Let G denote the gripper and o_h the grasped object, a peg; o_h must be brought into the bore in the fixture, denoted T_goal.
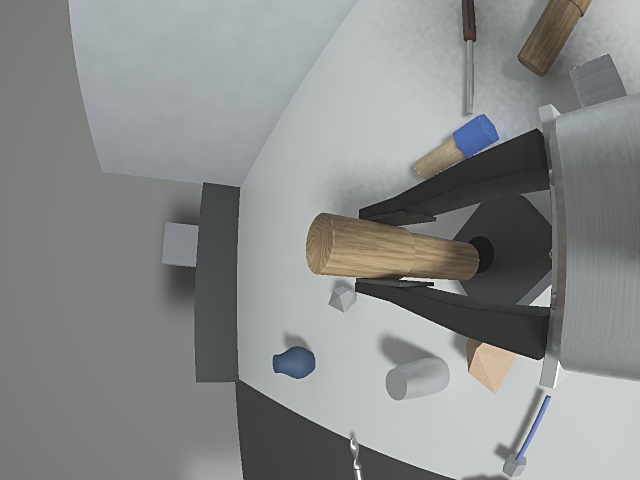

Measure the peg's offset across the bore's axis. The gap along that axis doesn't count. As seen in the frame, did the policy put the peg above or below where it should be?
Below
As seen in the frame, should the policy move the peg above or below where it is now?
Above
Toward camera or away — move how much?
5.7 mm toward the camera.
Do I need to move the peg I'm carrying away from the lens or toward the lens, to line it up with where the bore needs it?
I need to move it toward the lens.
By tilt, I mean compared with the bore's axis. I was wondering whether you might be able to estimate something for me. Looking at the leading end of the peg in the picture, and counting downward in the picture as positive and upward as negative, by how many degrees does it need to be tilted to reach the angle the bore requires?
-2°
